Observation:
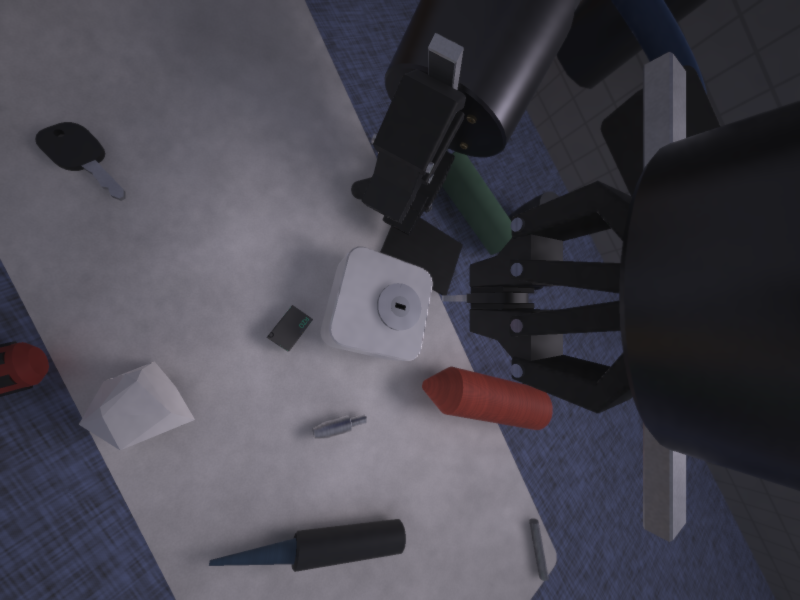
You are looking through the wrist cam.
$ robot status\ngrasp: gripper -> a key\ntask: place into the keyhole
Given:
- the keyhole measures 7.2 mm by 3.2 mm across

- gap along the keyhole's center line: 42.0 mm

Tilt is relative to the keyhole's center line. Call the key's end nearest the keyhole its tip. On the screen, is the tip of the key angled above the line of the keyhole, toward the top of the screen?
Yes

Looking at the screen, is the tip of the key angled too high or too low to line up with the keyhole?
Too high
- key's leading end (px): (443, 298)

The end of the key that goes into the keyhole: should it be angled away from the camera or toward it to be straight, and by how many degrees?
Away from the camera, 5.8°

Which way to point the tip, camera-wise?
Away from the camera.
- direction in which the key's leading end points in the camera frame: [-0.56, 0.00, 0.83]
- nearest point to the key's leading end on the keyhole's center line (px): (437, 294)
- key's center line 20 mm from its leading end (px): (474, 298)
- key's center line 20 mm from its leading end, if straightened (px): (469, 290)
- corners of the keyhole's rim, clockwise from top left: (395, 302), (406, 305), (405, 310), (394, 307)
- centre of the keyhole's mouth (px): (400, 306)

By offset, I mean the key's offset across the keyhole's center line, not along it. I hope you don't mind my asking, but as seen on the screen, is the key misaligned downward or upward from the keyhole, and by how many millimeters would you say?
Downward, 2.7 mm

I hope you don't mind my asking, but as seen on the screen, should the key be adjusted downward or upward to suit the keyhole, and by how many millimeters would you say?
Upward, 2.7 mm

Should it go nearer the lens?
Yes

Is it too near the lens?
No

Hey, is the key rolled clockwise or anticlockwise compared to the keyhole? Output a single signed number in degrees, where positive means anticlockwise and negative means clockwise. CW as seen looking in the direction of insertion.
17.1

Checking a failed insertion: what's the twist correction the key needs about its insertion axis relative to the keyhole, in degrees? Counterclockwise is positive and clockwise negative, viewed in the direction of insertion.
-17.1°
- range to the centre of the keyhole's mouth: 18.4 cm
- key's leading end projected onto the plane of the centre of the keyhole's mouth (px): (405, 309)
